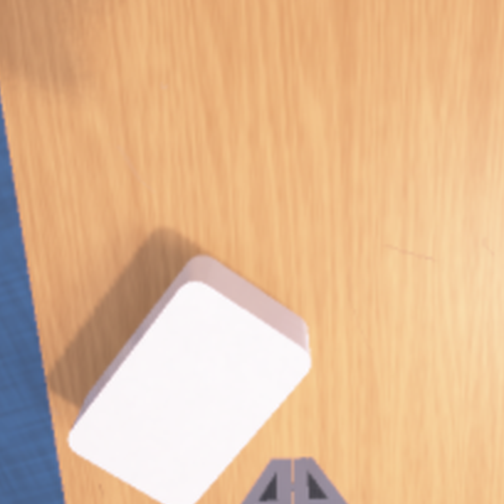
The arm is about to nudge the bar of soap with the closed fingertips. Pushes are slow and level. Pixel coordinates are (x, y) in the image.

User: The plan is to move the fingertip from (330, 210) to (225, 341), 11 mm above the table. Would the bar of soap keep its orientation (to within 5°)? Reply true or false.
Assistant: true
